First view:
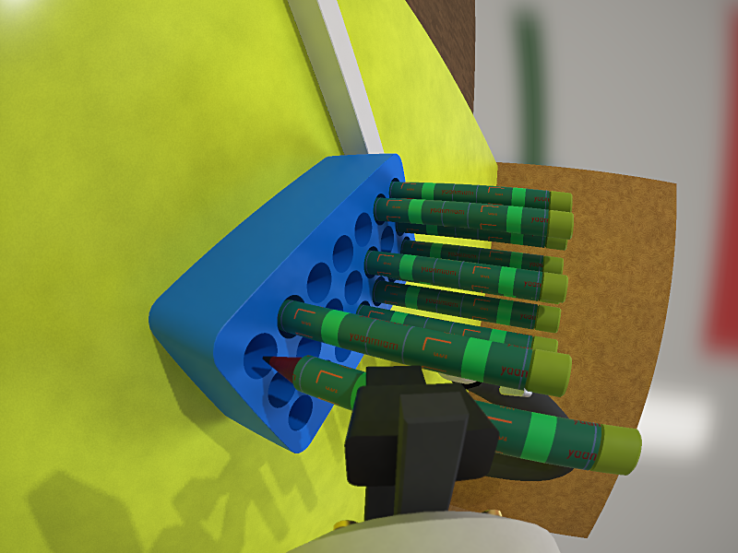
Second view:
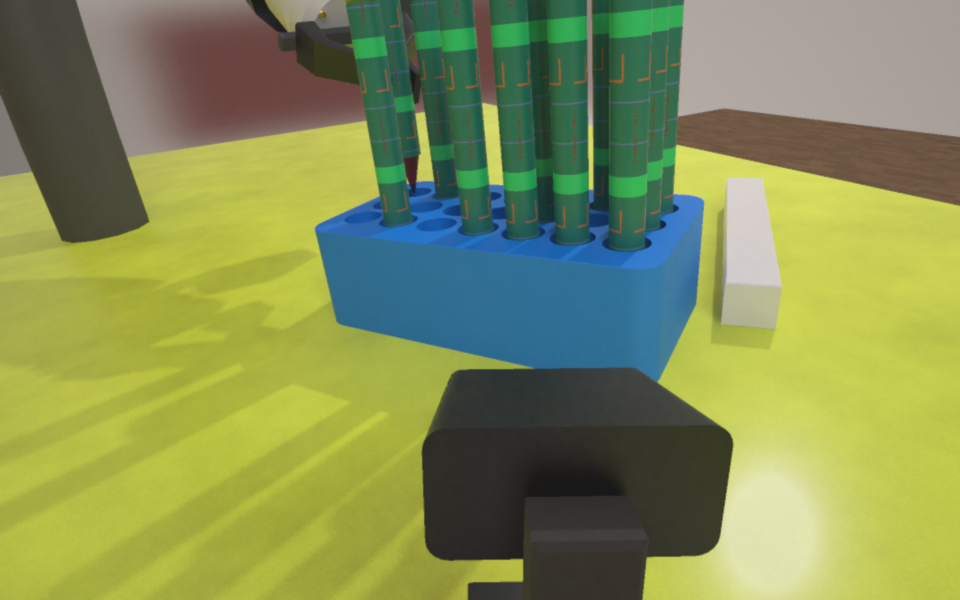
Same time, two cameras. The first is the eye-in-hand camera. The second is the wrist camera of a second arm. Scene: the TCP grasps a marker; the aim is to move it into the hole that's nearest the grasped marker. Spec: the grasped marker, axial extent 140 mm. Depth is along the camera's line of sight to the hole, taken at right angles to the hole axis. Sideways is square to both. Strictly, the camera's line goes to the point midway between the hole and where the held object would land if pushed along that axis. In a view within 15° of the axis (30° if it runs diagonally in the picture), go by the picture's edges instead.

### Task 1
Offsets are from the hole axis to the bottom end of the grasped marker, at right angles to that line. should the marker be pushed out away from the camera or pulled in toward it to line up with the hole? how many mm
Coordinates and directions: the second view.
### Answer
pushed out away from the camera, 1.4 mm
